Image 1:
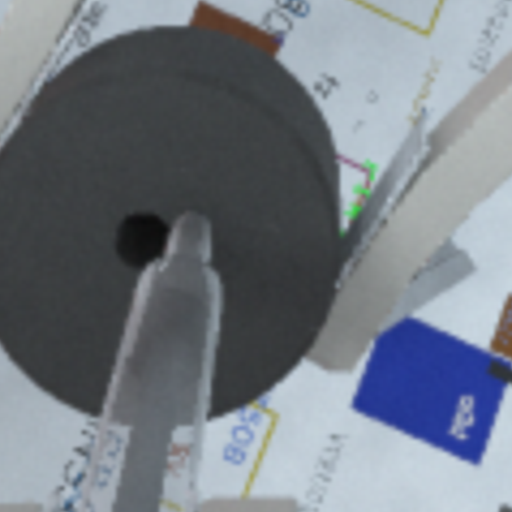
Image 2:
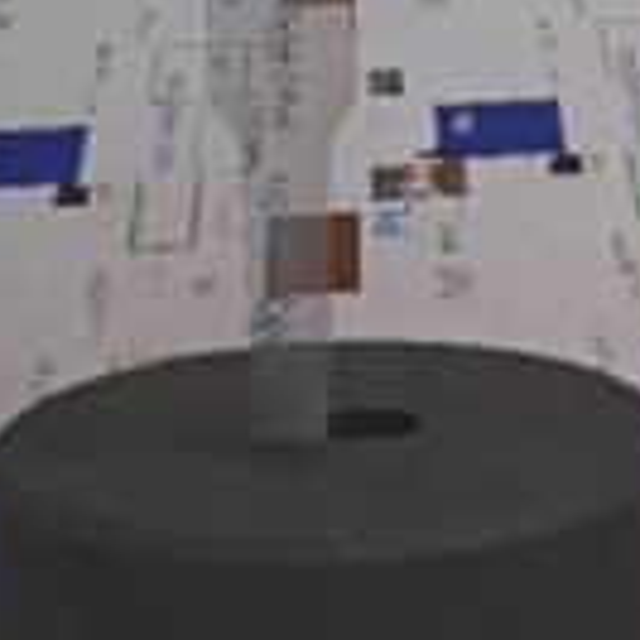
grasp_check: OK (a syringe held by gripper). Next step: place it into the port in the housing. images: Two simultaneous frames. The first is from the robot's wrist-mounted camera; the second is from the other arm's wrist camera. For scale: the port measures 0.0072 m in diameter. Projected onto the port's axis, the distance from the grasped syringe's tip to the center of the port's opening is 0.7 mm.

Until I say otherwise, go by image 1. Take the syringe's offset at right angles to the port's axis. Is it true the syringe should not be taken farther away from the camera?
No

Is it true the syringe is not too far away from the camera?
Yes
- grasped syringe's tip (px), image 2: (290, 432)
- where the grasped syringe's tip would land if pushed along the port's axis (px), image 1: (192, 229)
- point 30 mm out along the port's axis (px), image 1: (111, 333)

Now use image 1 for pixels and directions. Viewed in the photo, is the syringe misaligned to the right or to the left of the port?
Right

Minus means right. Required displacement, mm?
5.3 mm

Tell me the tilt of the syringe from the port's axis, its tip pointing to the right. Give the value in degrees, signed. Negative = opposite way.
-1
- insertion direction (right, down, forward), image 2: [0.00, 1.00, 0.01]
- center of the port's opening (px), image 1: (143, 241)
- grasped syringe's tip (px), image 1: (192, 231)
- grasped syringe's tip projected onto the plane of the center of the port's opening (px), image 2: (290, 444)
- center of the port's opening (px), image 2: (366, 423)
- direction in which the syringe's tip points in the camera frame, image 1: [-0.04, -0.11, 0.99]
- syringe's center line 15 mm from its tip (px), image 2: (285, 194)
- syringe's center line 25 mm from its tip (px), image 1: (176, 308)

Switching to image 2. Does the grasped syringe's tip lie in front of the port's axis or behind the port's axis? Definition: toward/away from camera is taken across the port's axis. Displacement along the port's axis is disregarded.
in front

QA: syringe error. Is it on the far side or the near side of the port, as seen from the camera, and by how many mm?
Near side, 3.8 mm
